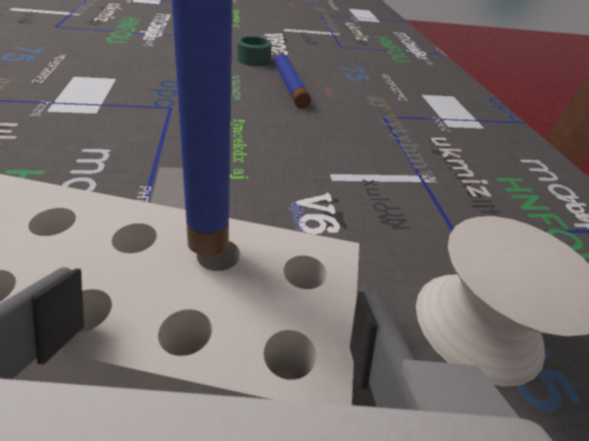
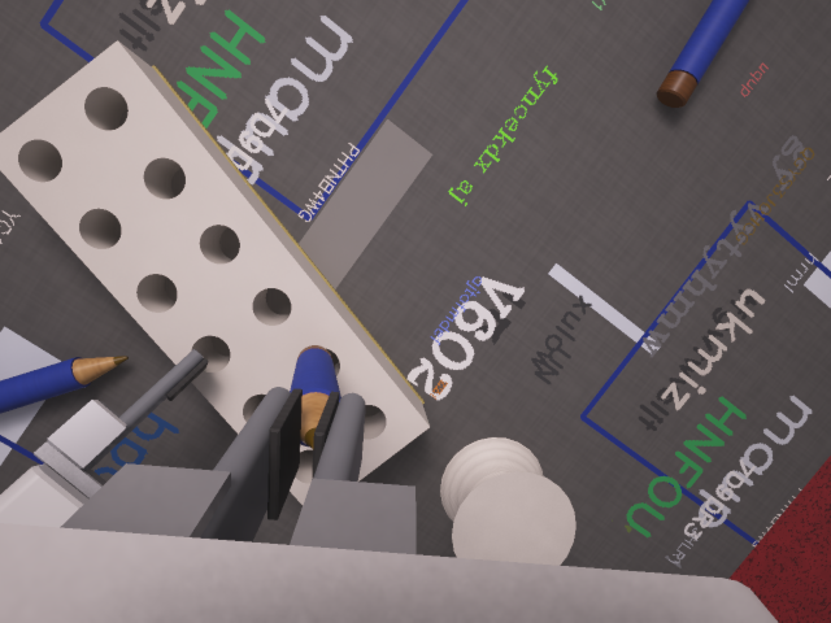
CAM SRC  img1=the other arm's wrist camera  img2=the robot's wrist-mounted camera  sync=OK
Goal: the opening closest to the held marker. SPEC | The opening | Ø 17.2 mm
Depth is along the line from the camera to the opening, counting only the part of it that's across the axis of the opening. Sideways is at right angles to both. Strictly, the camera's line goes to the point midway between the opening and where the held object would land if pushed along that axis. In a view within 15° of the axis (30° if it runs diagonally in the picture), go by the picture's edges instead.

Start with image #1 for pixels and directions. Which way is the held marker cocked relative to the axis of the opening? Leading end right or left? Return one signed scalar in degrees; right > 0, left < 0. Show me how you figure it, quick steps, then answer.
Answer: Leading end at (208, 244)
50 mm back along its center line: (205, 120)
If it were straight, that would be at (200, 130)
The difference has a component of 5.6 px right
At about 3.34 px/mm, that's 5.6 / 3.34 = 1.7 mm
Its back end leans asin(1.7 / 50) = 2° that way, so its leading end points left
Answer: -2

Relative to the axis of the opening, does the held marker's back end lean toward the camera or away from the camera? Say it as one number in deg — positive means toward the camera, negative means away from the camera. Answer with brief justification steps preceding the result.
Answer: Leading end at (208, 244)
50 mm back along its center line: (205, 120)
If it were straight, that would be at (200, 130)
The difference has a component of 11.2 px away from the camera
At about 1.62 px/mm, that's 11.2 / 1.62 = 6.9 mm
Its back end leans asin(6.9 / 50) = 8° that way, so its leading end points toward the camera
Answer: -8

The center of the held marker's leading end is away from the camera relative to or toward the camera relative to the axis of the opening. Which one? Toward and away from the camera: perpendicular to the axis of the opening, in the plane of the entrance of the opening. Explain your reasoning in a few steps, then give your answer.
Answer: Image #1: leading end at (208, 244), opening at (218, 254)
Image #2: leading end at (314, 362), opening at (321, 366)
Let g be the gap along the axis, d the offset away from image #1's camera, and s the offset to the right in image #1
s ≈ -3.7 mm
In image #1 it looks 4.1 mm out along the axis: 0.67 g + 0.74 d + 0.01 s = 4.1
In image #2 it looks -0.7 mm out along the axis: 0.27 g - 0.94 d + 0.21 s = -0.7
Solving: g = 4.8 mm, d = 1.3 mm
Answer: Away
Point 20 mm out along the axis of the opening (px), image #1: (217, 217)
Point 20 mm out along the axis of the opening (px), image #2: (317, 378)
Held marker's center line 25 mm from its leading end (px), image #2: (314, 371)
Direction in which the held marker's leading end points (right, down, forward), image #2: [-0.19, -0.05, 0.98]
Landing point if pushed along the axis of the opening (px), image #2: (315, 359)
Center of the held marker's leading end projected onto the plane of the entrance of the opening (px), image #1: (209, 252)
